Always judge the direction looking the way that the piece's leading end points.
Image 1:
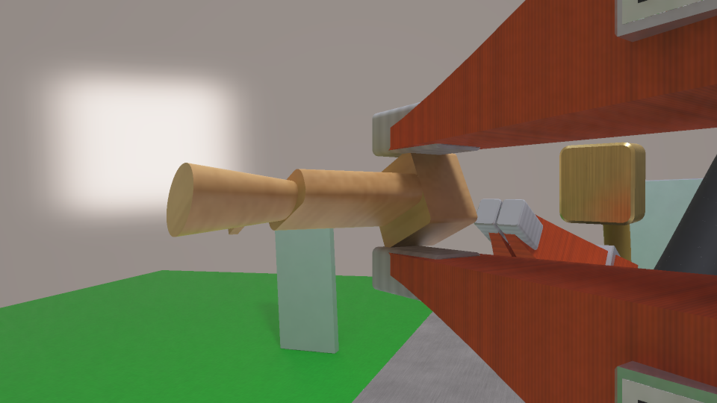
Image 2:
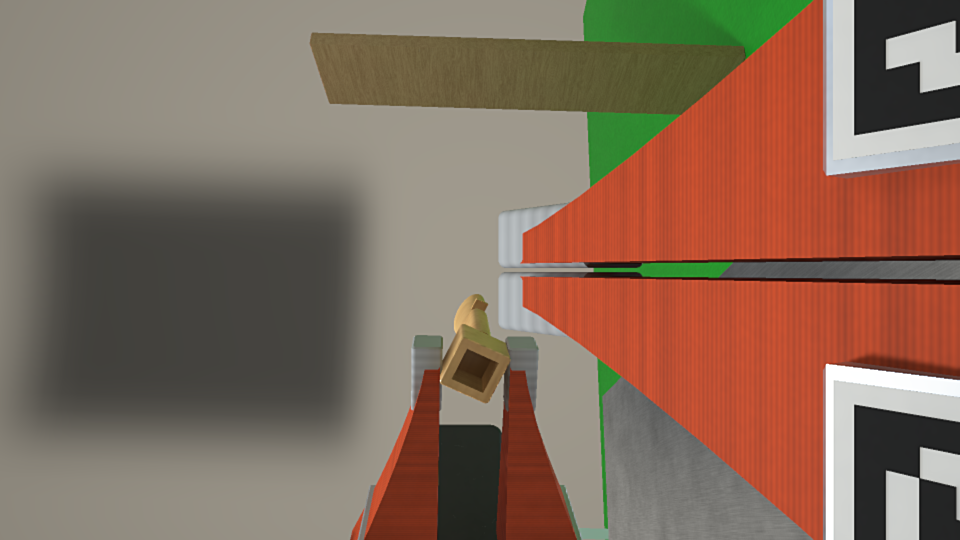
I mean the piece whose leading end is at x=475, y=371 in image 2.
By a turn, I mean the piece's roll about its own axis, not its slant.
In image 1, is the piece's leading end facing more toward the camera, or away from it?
away
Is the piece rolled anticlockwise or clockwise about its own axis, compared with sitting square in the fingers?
anticlockwise
